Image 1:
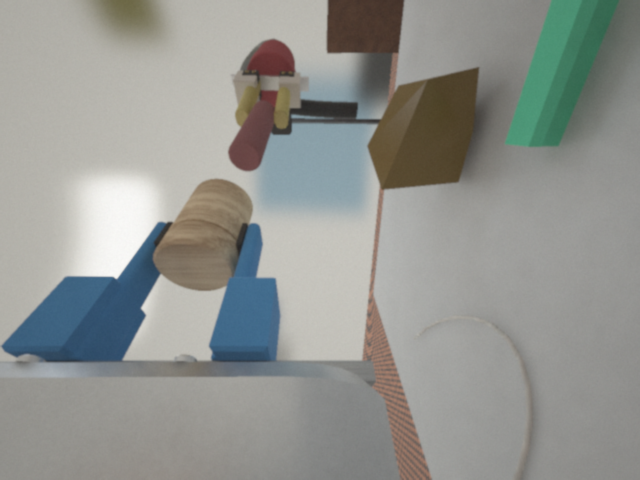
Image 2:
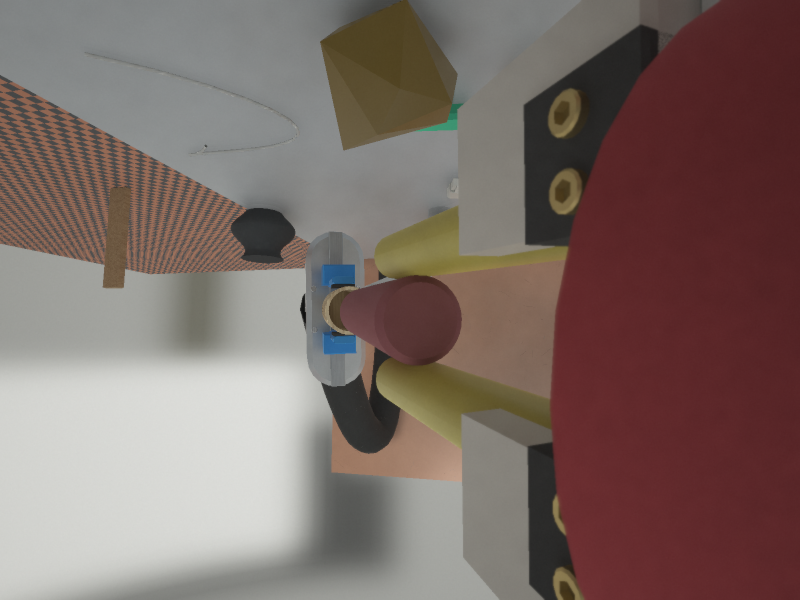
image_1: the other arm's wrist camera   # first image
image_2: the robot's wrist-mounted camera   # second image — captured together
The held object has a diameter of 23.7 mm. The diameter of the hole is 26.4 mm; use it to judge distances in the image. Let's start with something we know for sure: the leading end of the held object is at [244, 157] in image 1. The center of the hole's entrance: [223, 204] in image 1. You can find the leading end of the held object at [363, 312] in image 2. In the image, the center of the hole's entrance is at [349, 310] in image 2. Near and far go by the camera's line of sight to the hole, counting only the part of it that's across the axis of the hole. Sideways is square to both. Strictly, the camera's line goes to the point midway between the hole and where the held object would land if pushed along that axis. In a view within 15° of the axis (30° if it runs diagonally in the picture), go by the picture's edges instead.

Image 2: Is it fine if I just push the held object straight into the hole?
Yes. It's lined up and straight, so push it straight in.
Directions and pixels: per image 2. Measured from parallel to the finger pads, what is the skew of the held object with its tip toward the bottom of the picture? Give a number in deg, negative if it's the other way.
+1
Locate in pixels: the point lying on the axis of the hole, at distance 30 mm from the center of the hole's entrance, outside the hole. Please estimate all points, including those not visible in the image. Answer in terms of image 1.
[236, 176]
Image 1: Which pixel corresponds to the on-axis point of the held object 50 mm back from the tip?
[255, 132]
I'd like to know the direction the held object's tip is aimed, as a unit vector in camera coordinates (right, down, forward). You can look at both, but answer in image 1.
[0.01, 0.68, -0.73]
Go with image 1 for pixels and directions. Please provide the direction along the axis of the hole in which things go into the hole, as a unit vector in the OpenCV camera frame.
[0.01, 0.68, -0.73]
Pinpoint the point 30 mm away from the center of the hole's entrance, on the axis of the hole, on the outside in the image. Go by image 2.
[355, 311]
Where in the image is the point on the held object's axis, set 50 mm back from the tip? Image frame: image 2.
[381, 314]
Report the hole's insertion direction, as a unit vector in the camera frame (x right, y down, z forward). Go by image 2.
[-0.24, 0.01, 0.97]
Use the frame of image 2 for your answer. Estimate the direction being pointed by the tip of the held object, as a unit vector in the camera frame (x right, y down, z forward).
[-0.23, 0.01, 0.97]
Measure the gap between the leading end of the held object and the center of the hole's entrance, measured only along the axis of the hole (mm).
57.4 mm
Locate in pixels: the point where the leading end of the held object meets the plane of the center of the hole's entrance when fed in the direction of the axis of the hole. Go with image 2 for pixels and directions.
[350, 310]
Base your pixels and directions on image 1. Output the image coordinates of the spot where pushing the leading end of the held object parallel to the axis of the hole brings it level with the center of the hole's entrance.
[223, 203]
